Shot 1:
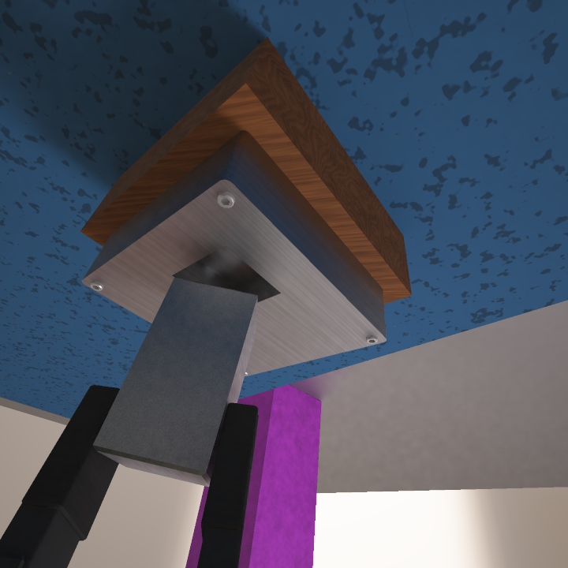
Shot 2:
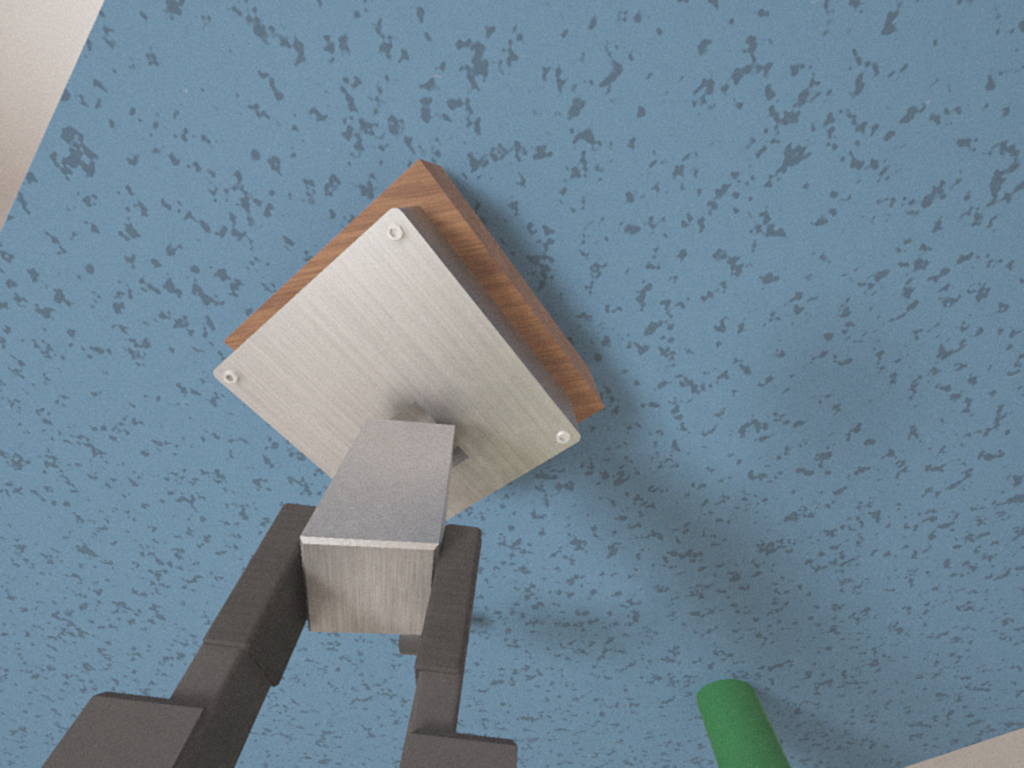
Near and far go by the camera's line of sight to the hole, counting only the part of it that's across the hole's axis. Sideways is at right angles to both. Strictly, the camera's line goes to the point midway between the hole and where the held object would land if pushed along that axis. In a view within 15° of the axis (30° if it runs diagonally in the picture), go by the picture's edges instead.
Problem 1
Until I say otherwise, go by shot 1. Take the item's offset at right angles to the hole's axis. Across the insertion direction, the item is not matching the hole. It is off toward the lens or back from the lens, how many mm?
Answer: Back from the lens, 3.6 mm.
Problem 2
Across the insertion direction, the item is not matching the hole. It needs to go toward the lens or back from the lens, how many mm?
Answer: Toward the lens, 3.6 mm.
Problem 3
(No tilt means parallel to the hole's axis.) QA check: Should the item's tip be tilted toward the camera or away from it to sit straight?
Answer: The tip should be tilted 4° away from the camera.
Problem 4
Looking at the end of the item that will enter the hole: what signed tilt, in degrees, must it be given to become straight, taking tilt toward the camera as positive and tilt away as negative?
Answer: -4°
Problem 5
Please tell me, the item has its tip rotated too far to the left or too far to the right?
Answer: Too far to the right.
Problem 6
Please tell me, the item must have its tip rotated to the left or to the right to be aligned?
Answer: To the left.
